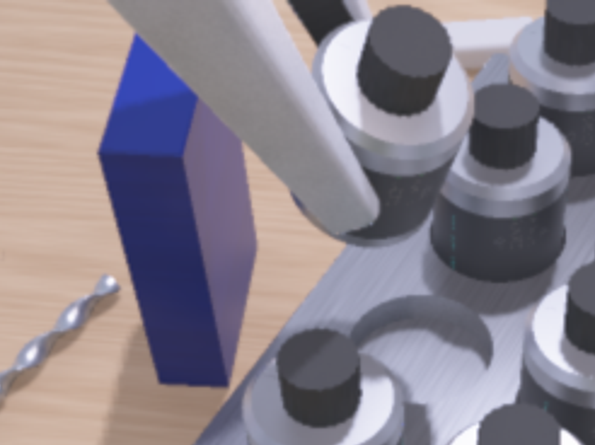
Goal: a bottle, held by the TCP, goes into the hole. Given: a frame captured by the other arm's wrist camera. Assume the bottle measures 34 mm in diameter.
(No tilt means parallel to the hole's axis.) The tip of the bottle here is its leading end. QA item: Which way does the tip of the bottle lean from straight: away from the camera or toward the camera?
The tip leans 15° away from the camera.
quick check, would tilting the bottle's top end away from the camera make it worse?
no
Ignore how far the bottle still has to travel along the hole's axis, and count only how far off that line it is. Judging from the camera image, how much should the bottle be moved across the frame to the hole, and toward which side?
12.9 mm toward the right
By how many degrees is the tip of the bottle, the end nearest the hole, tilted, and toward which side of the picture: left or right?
15° to the left
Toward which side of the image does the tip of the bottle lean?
Left
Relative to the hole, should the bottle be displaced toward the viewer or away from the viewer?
Toward the viewer
